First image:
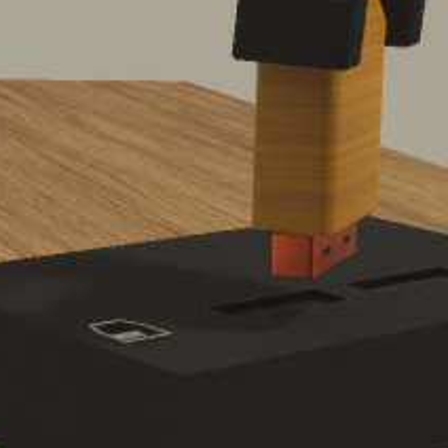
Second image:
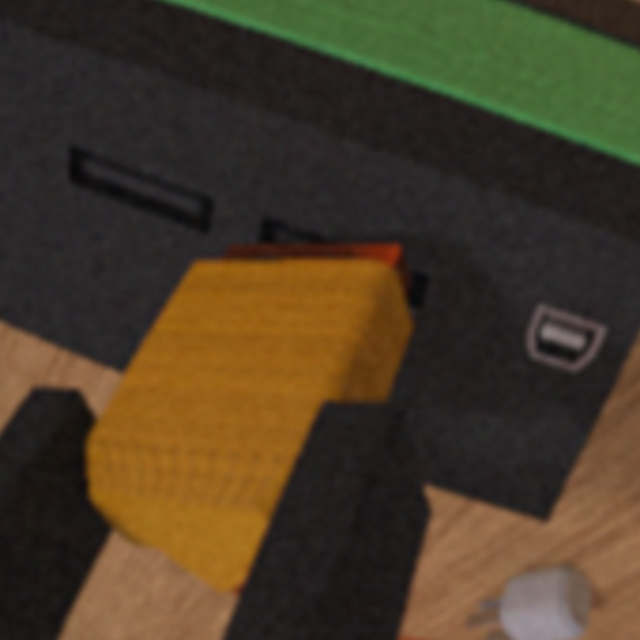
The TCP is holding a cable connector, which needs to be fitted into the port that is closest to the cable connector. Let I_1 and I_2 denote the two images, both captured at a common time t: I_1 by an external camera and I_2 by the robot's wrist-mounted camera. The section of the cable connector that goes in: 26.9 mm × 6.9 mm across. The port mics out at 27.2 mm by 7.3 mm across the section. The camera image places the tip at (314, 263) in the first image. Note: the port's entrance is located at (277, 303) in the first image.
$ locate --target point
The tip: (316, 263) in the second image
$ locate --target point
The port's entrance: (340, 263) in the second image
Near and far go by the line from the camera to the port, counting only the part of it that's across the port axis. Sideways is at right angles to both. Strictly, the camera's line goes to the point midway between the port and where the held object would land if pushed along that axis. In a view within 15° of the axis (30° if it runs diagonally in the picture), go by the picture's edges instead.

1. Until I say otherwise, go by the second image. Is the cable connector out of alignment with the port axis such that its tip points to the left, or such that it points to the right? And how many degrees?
2° left
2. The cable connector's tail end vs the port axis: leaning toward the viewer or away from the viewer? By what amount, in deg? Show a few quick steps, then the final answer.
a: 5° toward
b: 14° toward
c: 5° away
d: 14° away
Tip at (316, 263)
30 mm back along its center line: (233, 431)
If it were straight, that would be at (229, 415)
The difference has a component of 12.6 px away from the viewer
At about 5.35 px/mm, that's 12.6 / 5.35 = 2.4 mm
Its tail end leans asin(2.4 / 30) = 5° that way, so its tip points toward the viewer
Answer: c
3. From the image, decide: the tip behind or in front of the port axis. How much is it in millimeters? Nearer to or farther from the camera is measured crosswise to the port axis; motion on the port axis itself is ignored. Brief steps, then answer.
The second image: tip at (316, 263), port at (340, 263)
The first image: tip at (314, 263), port at (277, 303)
Let g be the gap along the axis, d the offset away from the second image's camera, and s the offset to the right in the second image
s ≈ -2.9 mm
In the second image it looks 1.7 mm out along the axis: 0.65 g + 0.76 d + 0.01 s = 1.7
In the first image it looks 7.0 mm out along the axis: 0.97 g + 0.19 d - 0.14 s = 7.0
Solving: g = 7.6 mm, d = -4.3 mm
Answer: 4.3 mm in front
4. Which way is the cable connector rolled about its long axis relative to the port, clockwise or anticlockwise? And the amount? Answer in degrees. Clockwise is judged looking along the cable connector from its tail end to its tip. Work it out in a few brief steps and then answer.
Across its tip, its midline runs from (234, 263) to (407, 263)
Matched to the port, that would run from (229, 232) to (408, 294)
So it's rolled about 24° anticlockwise
Answer: 24° anticlockwise
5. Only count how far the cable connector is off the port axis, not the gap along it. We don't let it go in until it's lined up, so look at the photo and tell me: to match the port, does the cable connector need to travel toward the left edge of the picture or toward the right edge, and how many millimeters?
Toward the right edge, 2.9 mm
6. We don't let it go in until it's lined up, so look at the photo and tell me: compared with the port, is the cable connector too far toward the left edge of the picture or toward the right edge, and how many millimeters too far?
Toward the left edge, 2.9 mm
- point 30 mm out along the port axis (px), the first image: (299, 120)
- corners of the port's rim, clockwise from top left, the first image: (203, 308), (313, 288), (349, 299), (238, 319)
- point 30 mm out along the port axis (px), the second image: (264, 403)
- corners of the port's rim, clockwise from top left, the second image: (260, 213), (432, 274), (421, 312), (255, 252)
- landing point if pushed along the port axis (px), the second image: (335, 233)
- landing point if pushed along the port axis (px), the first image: (308, 309)
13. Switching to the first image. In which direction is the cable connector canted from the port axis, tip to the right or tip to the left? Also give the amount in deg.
4° right
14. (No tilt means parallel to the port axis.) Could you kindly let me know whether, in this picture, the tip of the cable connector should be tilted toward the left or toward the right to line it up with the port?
The tip should be tilted toward the left.
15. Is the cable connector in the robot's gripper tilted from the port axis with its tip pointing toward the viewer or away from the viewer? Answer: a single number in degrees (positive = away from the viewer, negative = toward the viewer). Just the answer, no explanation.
-2
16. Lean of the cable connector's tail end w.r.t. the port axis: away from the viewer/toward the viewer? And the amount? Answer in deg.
2° away
